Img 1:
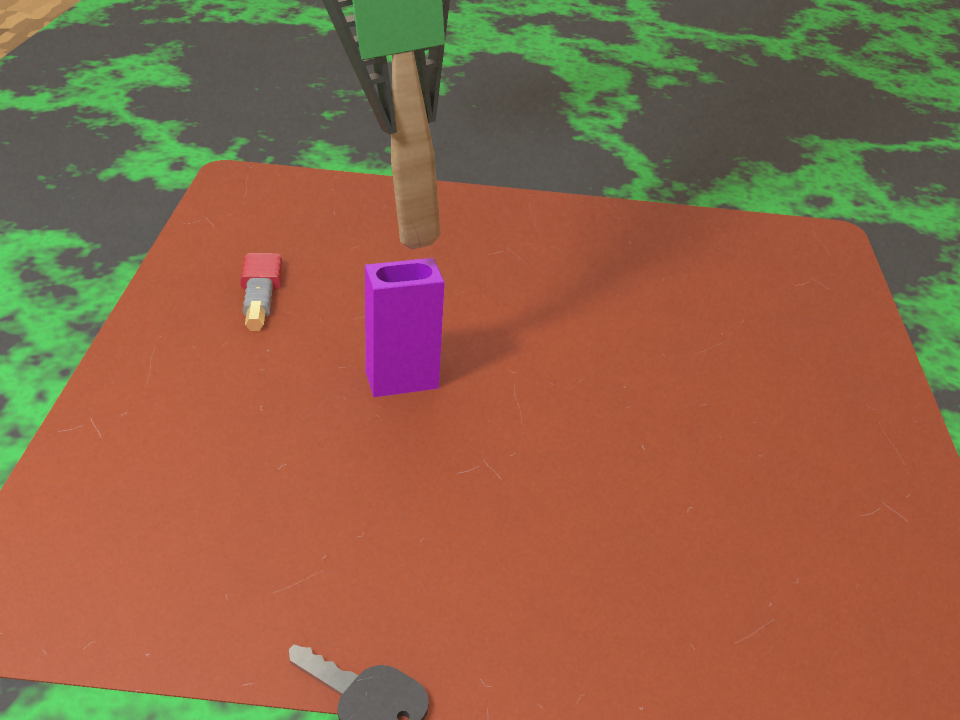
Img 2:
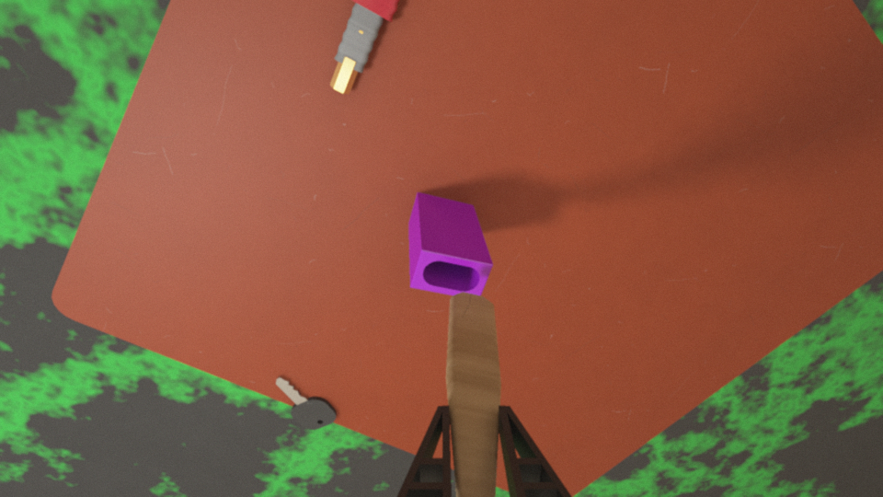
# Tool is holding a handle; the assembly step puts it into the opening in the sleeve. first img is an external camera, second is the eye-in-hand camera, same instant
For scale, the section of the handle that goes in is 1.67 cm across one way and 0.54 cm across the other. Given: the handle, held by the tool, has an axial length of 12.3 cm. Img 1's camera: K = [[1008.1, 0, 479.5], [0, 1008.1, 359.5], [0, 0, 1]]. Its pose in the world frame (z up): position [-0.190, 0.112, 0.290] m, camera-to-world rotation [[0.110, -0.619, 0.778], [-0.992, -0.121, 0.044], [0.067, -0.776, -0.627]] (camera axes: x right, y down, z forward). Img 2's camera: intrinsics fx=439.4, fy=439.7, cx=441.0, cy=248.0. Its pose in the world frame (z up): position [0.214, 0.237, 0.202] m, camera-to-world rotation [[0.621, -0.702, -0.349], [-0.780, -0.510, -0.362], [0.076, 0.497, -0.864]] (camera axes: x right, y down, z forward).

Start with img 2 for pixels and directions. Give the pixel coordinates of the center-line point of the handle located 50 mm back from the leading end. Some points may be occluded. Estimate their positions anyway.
[474, 404]
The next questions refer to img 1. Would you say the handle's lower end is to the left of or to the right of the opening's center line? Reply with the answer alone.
right
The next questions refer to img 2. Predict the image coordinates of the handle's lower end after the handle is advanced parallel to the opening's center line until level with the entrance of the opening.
[467, 279]
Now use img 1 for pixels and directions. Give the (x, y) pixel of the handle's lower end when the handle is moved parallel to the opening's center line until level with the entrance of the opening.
[420, 270]
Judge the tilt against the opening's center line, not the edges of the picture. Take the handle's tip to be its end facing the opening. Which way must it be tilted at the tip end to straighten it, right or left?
left
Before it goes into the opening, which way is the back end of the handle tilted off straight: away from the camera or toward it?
The back end is tilted 4° toward the camera.
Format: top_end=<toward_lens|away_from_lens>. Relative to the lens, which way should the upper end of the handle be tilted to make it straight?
top_end=away_from_lens
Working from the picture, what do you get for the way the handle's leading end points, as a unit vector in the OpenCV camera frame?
[0.04, 0.73, 0.68]
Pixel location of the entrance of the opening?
[404, 272]
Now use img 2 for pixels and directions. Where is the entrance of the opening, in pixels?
[451, 276]
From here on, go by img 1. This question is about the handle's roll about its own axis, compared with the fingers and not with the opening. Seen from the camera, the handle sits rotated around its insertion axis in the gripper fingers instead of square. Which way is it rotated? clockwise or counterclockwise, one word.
clockwise
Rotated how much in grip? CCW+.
-13°
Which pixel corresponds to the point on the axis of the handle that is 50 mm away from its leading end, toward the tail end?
[410, 135]
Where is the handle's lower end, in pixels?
[421, 245]
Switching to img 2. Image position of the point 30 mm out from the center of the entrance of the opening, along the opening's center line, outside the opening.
[460, 325]
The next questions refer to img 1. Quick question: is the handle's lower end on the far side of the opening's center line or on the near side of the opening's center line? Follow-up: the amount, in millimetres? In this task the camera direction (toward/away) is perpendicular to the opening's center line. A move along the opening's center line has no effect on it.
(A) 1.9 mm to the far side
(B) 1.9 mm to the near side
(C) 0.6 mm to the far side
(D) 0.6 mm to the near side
A
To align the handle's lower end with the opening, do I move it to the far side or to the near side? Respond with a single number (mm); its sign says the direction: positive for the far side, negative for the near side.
-1.9
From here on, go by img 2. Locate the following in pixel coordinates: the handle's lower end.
[471, 297]
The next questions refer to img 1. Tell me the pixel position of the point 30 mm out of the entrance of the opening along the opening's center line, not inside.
[405, 208]
